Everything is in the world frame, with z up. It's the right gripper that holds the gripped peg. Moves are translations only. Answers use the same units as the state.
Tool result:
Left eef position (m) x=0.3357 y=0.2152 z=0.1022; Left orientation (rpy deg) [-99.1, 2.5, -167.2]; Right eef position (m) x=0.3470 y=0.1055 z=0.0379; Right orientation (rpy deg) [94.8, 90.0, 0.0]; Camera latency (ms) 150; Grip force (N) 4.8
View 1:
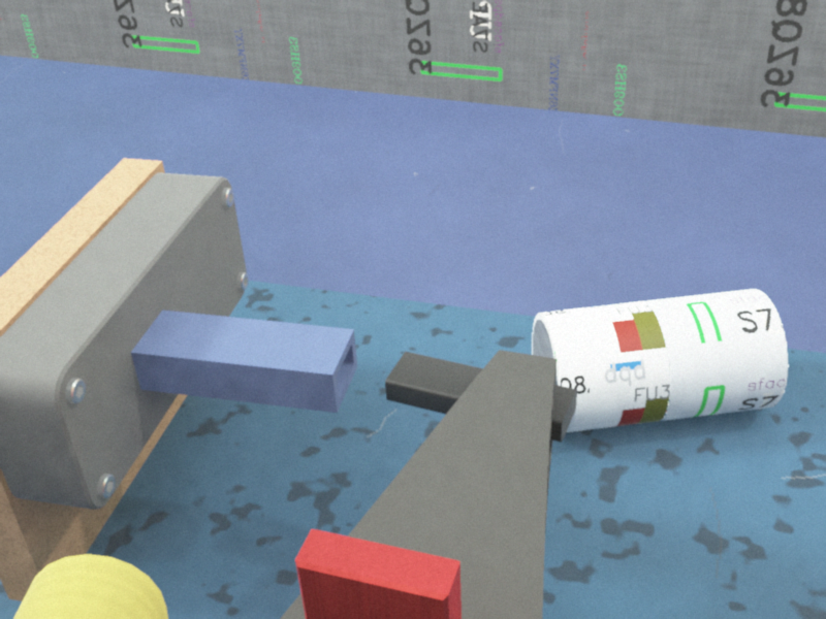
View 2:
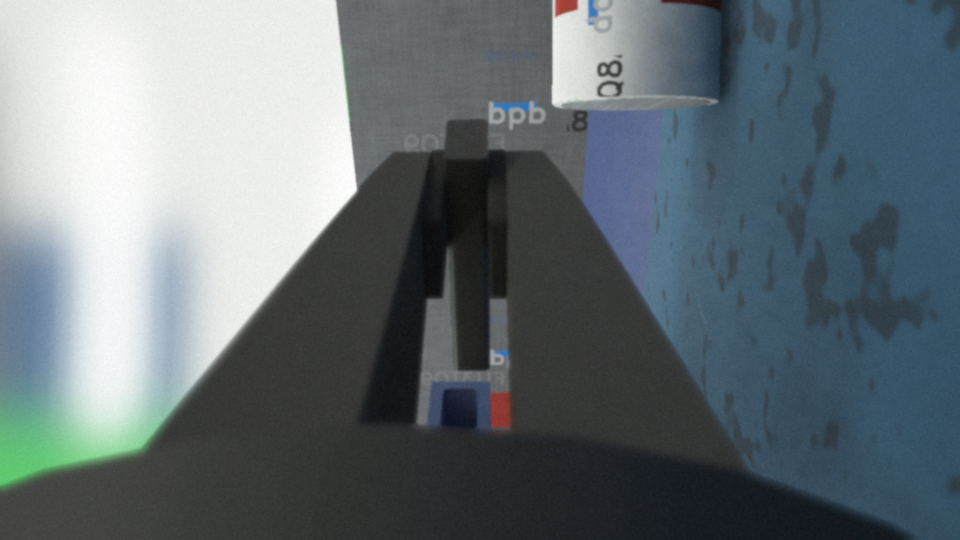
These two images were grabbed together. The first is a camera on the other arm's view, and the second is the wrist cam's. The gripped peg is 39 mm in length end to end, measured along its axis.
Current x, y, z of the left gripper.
x=0.3357 y=0.2152 z=0.1022
